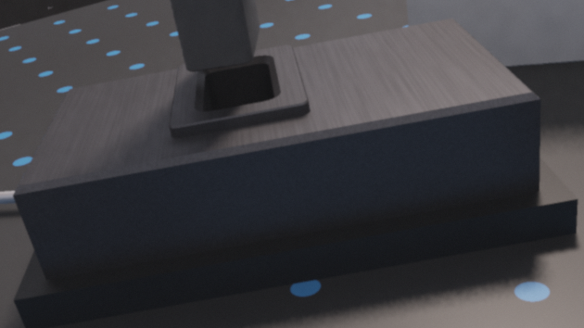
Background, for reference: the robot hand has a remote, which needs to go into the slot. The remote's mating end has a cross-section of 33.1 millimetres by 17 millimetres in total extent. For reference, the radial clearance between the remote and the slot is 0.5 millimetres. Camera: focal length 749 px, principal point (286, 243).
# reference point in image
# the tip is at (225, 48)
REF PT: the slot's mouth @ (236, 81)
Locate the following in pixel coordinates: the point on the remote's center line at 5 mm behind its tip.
(221, 29)
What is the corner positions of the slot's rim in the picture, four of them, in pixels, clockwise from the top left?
(203, 67), (267, 55), (274, 96), (201, 110)
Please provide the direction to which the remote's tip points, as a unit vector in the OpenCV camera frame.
[0.16, 0.84, 0.51]
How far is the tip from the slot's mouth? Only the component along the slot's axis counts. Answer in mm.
7.2 mm
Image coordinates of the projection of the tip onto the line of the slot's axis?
(230, 54)
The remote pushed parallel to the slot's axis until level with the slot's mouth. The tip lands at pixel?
(231, 74)
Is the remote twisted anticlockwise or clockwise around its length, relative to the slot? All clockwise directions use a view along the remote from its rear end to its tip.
Clockwise
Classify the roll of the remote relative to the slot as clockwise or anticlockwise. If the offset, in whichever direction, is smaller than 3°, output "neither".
Clockwise
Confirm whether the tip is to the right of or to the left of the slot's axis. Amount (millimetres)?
Left, 1.1 mm
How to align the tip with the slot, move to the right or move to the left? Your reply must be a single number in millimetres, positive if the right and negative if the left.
+1.1
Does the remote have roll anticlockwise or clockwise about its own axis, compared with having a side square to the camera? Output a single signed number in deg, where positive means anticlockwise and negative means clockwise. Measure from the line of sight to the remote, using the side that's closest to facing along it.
-9
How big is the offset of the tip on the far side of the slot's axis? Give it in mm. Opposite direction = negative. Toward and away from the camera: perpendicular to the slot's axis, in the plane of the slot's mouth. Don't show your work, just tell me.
+6.3
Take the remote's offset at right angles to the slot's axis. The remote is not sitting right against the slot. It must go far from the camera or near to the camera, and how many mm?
Near to the camera, by 6.3 mm.
